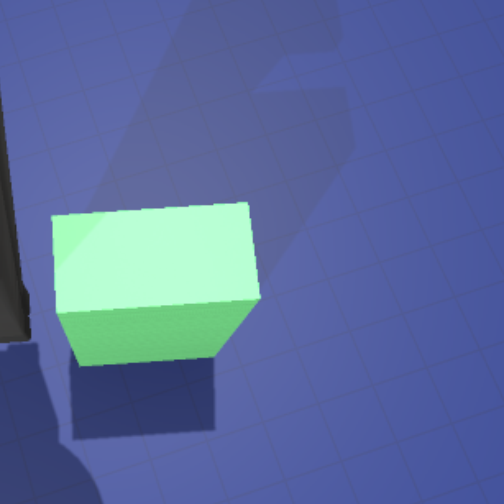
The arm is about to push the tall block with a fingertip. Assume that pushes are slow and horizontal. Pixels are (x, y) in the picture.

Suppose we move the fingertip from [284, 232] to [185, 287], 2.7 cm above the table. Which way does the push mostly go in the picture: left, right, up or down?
left

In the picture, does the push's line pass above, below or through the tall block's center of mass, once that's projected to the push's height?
Through it

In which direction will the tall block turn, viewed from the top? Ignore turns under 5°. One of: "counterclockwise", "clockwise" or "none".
none
